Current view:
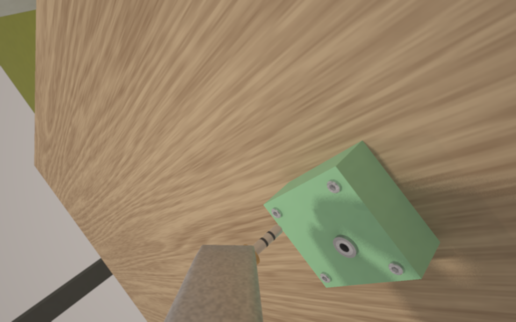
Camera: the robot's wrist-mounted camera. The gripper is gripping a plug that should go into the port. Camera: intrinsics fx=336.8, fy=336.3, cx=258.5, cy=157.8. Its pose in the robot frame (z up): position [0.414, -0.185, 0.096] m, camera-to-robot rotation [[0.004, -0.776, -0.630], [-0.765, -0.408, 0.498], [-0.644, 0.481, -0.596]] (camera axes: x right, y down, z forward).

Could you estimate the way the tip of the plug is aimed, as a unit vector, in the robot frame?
[0.02, -0.05, -1.00]

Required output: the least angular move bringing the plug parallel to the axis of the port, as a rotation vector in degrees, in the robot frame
[3, 1, 0]

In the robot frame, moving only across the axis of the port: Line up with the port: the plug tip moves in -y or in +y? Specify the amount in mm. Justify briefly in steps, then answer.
Move right ≈ 20.7 mm, along [-0.32, -0.95, 0.00]
Move away from the camera ≈ 3.9 mm, along [-0.95, 0.32, 0.00]
y: 20.7 × -0.95 + 3.9 × 0.32 = -18.4 mm
=> -y, 18.4 mm

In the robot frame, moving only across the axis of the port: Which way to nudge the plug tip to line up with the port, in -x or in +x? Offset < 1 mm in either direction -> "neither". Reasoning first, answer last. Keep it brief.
Move right ≈ 20.7 mm, along [-0.32, -0.95, 0.00]
Move away from the camera ≈ 3.9 mm, along [-0.95, 0.32, 0.00]
x: 20.7 × -0.32 + 3.9 × -0.95 = -10.3 mm
=> -x

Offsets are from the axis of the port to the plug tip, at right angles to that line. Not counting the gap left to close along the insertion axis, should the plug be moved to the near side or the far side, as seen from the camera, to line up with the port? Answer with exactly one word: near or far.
far

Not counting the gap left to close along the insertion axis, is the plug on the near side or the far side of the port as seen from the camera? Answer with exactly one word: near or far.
near

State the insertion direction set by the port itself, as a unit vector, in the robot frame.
[0.00, 0.00, -1.00]

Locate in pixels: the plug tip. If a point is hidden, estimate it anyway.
(279, 227)

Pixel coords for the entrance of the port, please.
(344, 247)

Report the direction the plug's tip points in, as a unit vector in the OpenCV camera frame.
[0.68, -0.47, 0.56]

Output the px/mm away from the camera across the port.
1.7

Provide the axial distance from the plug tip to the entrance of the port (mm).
15.0 mm

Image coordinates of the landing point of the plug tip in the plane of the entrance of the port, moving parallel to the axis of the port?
(304, 203)

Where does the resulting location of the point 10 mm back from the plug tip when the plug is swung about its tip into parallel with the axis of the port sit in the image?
(260, 246)
